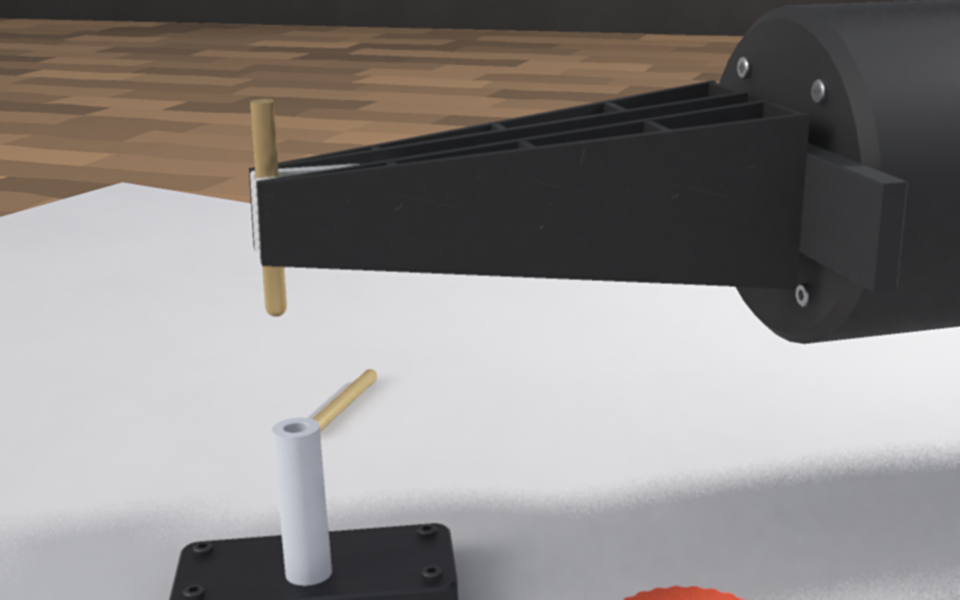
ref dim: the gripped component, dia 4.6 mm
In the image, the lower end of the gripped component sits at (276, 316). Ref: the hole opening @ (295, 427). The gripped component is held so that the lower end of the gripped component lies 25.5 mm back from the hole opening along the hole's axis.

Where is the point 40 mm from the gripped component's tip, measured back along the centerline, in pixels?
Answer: (263, 125)

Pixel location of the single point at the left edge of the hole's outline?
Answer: (283, 428)

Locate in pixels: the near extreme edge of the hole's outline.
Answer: (296, 432)

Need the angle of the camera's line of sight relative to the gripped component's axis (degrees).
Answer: 71°

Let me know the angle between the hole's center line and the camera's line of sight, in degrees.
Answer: 66°

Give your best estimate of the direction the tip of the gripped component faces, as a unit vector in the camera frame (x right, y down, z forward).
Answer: [0.01, 0.95, 0.32]

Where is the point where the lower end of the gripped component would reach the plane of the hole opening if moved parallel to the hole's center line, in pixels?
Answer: (286, 428)

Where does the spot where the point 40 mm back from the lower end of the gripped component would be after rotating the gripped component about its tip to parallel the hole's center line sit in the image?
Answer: (259, 126)

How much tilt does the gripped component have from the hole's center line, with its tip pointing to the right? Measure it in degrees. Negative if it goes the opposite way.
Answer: -1

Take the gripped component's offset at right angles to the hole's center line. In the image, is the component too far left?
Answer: Yes

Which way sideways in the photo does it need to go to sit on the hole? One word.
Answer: right

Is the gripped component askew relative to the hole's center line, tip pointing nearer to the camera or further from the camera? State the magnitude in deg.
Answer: 0°
